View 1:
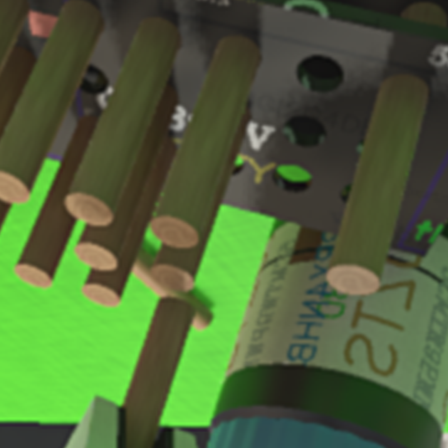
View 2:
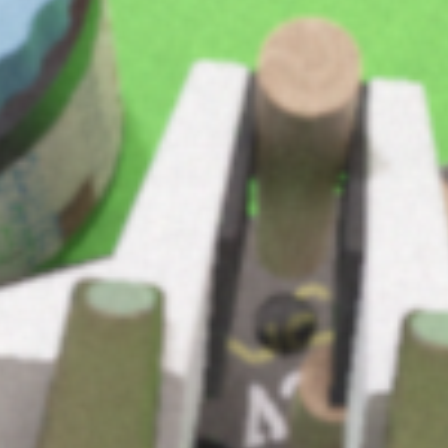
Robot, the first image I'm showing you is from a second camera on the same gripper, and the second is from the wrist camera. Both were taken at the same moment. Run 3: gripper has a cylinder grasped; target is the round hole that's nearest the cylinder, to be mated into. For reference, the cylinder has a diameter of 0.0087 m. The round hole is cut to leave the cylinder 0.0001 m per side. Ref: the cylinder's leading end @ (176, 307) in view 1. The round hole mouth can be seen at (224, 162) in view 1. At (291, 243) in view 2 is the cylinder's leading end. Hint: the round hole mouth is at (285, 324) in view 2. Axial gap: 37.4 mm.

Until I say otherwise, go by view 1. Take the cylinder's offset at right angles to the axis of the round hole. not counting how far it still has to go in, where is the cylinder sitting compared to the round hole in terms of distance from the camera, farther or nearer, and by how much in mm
farther, 1.7 mm
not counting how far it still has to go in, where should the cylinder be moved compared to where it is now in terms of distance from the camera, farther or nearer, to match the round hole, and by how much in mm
nearer, 1.7 mm
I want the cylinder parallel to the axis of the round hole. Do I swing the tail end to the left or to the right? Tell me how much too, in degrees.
left, 1°
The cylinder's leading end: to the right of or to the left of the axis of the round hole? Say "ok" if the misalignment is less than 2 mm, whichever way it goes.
ok
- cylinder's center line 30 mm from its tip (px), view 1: (134, 434)
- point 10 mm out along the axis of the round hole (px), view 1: (212, 198)
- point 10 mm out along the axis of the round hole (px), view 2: (288, 308)
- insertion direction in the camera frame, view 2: [-0.10, 0.39, 0.91]
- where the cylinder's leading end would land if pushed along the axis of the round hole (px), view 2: (279, 313)
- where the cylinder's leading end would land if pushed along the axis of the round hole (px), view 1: (225, 167)
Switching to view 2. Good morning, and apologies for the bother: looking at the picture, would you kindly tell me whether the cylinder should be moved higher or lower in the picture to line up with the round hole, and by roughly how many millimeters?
Lower, by 1.6 mm
